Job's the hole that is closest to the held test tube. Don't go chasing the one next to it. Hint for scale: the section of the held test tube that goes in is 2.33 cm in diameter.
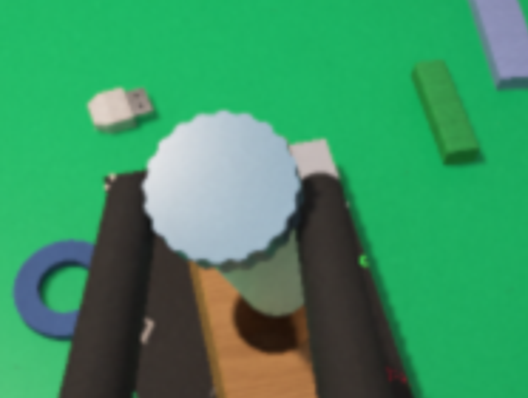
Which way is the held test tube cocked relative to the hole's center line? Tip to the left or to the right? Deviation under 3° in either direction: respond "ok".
right
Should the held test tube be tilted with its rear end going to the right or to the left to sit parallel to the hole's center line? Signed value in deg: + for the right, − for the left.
7
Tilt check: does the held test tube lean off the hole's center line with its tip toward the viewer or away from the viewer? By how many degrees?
away, 19°
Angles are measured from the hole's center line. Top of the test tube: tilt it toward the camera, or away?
Away
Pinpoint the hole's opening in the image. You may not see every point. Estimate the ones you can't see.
(274, 315)
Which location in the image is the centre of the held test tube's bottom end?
(277, 278)
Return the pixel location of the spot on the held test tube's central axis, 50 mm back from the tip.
(256, 244)
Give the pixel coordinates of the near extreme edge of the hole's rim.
(269, 352)
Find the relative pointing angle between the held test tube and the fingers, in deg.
49°
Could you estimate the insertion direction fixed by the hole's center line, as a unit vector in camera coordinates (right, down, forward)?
[0.00, 0.52, 0.86]
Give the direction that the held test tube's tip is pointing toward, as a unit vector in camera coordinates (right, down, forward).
[0.17, 0.23, 0.96]
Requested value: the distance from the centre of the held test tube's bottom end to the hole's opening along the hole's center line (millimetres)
25.3 mm
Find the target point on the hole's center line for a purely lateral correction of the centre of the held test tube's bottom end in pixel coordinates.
(278, 281)
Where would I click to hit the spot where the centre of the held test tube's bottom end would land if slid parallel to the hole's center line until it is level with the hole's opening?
(273, 312)
